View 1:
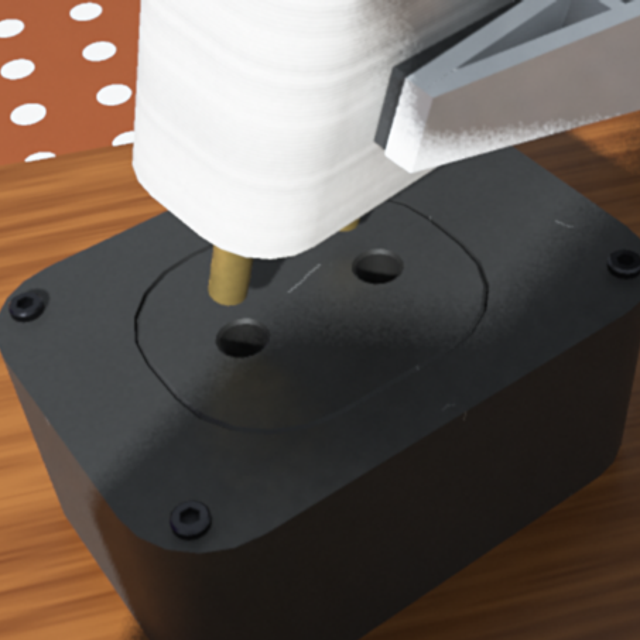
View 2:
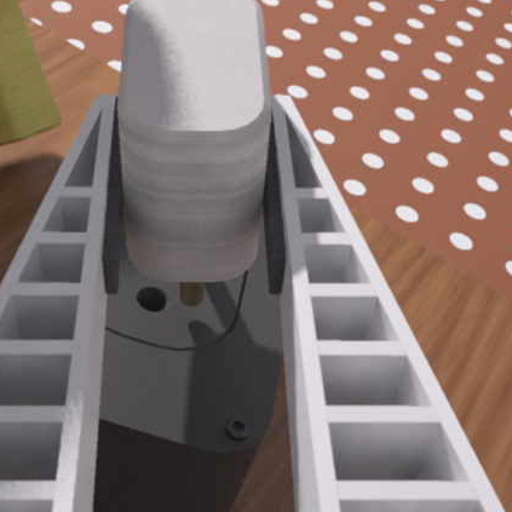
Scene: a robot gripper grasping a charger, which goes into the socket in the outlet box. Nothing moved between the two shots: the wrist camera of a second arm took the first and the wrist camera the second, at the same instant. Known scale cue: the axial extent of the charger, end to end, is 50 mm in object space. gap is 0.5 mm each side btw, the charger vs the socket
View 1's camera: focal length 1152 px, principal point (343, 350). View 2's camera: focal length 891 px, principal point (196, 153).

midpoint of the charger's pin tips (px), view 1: (286, 256)
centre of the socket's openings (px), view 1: (312, 301)
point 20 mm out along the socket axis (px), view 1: (297, 162)
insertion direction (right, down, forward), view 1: [0.05, 0.69, 0.73]
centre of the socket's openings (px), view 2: (164, 264)
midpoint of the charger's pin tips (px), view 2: (191, 257)
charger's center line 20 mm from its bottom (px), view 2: (192, 185)
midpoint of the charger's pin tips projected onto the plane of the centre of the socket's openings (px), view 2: (187, 271)
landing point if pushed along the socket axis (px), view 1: (289, 280)
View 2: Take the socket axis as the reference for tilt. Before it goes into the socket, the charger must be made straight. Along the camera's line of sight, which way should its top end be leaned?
Away from the camera
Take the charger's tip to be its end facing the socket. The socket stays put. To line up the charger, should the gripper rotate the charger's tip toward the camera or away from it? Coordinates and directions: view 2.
Rotate the tip 9° toward the camera.
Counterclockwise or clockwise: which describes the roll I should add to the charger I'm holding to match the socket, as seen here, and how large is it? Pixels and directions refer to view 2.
Clockwise, 12°.
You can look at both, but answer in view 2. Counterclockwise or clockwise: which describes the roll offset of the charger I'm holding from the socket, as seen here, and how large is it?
Counterclockwise, 12°.
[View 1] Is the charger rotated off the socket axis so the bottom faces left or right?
left
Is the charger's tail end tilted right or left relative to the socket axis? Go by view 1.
right
